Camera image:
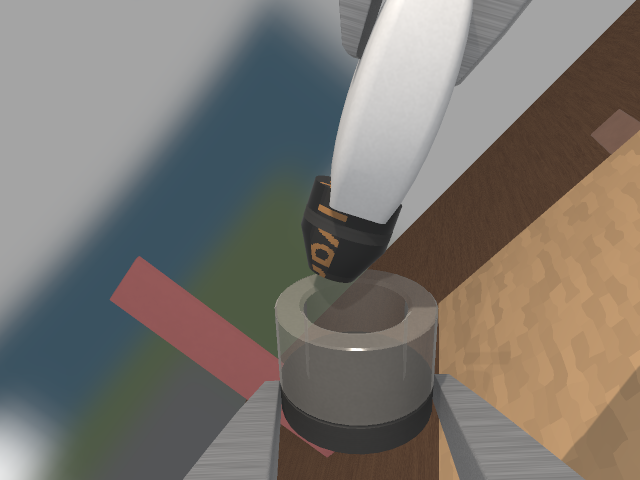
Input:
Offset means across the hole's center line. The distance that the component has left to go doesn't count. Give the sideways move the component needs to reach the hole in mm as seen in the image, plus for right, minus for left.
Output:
+5.9 mm
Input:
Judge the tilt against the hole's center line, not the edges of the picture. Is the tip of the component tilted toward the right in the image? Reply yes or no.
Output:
no
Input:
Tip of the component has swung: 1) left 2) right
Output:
1
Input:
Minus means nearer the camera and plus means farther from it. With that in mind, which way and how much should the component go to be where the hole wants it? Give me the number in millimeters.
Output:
-8.5 mm
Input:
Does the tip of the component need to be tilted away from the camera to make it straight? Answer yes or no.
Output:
yes
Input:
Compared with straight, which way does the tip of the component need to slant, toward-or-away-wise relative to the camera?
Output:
Away from the camera
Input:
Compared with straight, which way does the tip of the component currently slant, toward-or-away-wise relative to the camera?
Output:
Toward the camera
